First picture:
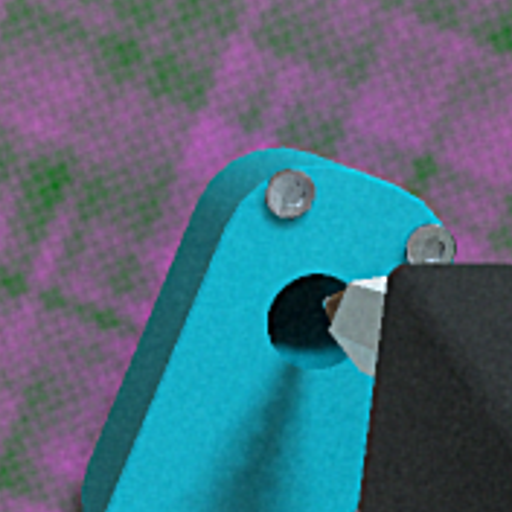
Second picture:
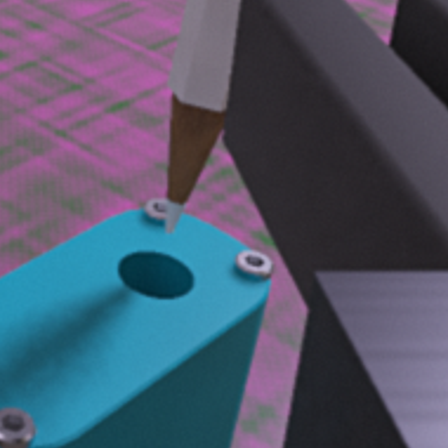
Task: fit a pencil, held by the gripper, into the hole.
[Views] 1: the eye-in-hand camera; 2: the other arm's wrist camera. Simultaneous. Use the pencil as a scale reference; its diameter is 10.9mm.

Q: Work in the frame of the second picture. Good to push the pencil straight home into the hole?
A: Not yet. Tilt the pencil's back end 3 degrees left and 3 degrees toward the camera, pivoting on its leading end. Move the pencil 0.1 cm left and 0.3 cm toward the camera. Then slide it straight in.
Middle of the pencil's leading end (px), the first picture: (327, 302)
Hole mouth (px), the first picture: (316, 322)
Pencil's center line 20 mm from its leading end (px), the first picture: (370, 318)
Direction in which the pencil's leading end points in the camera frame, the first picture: [0.01, -0.13, 0.99]
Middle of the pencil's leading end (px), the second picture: (168, 231)
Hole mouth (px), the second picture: (155, 274)
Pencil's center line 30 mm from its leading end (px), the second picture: (212, 59)
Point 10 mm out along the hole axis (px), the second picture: (165, 222)
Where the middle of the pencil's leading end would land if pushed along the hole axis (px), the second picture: (162, 263)
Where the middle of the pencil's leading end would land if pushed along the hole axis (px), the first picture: (318, 295)

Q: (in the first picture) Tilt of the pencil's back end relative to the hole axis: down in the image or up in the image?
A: Up

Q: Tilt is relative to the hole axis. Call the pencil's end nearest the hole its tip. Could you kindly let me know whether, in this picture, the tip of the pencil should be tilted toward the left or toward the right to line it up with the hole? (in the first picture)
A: The tip should be tilted toward the right.

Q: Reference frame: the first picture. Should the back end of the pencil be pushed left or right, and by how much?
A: Left, 2°
